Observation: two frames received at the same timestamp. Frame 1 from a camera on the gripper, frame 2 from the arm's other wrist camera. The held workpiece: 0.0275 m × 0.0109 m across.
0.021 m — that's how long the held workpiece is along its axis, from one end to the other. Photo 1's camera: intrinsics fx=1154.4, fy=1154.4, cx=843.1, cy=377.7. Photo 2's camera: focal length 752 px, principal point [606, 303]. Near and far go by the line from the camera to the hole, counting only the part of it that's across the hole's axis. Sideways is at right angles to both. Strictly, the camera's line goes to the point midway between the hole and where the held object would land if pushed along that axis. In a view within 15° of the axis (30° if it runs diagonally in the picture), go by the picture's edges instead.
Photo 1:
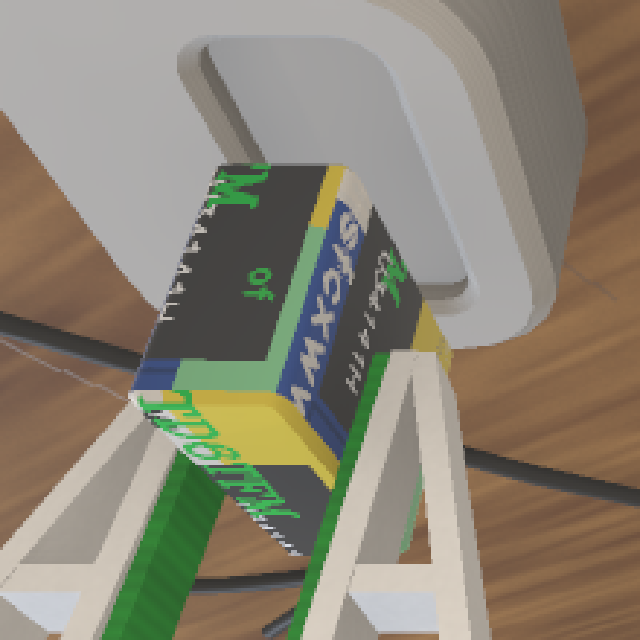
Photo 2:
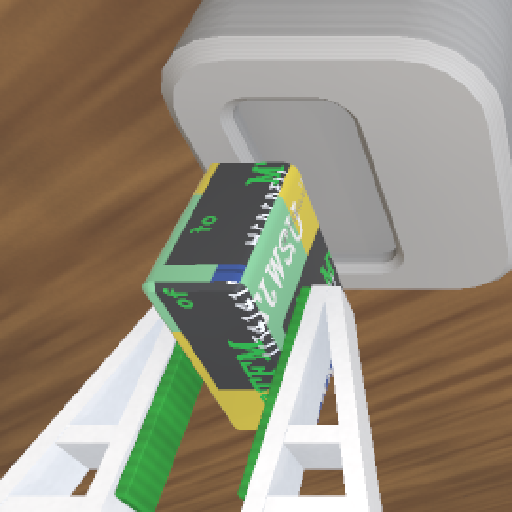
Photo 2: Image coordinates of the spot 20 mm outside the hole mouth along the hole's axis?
[285, 310]
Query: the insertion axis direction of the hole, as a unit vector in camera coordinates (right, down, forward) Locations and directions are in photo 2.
[0.00, -0.80, 0.60]
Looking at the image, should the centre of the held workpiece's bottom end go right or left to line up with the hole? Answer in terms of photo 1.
left
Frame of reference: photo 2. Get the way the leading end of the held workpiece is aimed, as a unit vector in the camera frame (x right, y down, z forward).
[-0.01, -0.74, 0.67]
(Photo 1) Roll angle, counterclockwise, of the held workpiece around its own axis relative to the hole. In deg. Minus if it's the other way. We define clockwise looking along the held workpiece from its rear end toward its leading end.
0
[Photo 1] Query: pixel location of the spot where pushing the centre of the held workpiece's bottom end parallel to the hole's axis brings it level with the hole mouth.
[373, 195]
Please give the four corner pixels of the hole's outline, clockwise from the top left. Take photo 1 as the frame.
[177, 47], [372, 47], [475, 308], [323, 308]
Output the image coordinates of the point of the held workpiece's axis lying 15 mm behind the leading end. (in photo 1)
[304, 417]
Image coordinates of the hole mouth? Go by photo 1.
[344, 193]
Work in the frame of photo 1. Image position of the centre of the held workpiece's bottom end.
[349, 266]
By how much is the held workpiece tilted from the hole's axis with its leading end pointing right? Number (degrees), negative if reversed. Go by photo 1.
-2
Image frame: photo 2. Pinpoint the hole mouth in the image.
[321, 197]
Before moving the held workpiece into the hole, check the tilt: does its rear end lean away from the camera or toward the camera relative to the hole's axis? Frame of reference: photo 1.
away
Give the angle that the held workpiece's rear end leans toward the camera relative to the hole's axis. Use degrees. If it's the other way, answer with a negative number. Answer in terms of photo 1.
-5
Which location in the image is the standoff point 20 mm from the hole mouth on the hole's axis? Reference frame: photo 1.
[279, 369]
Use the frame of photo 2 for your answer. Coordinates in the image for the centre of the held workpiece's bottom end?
[287, 241]
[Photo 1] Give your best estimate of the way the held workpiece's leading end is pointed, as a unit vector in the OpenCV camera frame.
[0.01, -0.85, 0.52]
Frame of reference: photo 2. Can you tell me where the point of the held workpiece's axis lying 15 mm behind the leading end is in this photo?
[253, 326]
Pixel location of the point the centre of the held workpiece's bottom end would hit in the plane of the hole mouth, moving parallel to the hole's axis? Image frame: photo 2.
[303, 196]
